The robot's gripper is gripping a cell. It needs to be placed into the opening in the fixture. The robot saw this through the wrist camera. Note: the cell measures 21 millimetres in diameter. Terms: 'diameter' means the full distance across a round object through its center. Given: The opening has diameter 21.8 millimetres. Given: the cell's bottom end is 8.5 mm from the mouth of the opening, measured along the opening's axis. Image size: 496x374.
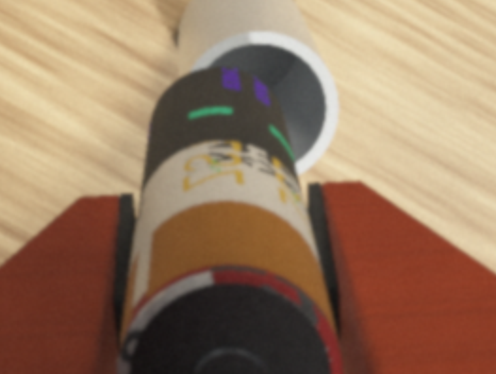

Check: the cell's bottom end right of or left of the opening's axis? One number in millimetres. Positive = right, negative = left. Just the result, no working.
-7
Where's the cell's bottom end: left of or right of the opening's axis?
Left
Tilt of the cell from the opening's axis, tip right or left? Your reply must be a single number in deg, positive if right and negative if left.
+1
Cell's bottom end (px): [217, 132]
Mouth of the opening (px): [258, 109]
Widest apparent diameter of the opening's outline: 136 px
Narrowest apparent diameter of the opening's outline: 131 px
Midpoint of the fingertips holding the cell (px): [221, 210]
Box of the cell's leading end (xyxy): [148, 65, 286, 198]
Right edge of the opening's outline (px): [326, 98]
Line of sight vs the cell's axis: 19 deg
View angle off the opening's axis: 18 deg
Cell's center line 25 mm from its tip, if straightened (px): [224, 194]
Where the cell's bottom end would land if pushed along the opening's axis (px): [215, 115]
